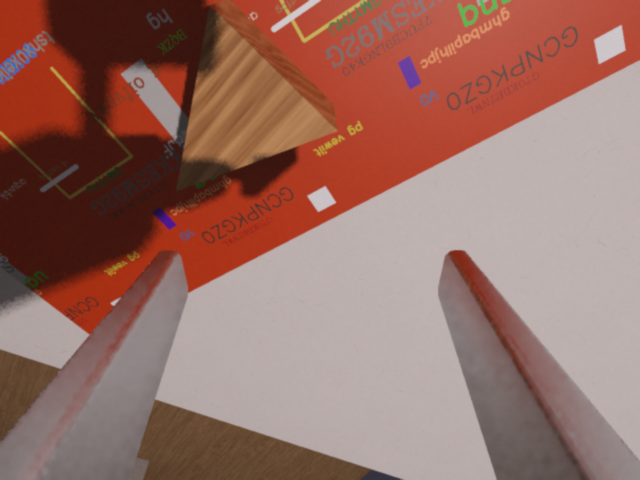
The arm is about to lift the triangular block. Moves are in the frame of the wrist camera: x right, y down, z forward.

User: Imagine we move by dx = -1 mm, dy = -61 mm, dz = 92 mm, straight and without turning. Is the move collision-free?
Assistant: No.

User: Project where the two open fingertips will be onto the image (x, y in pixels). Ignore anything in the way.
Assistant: (244, 133) and (382, 133)
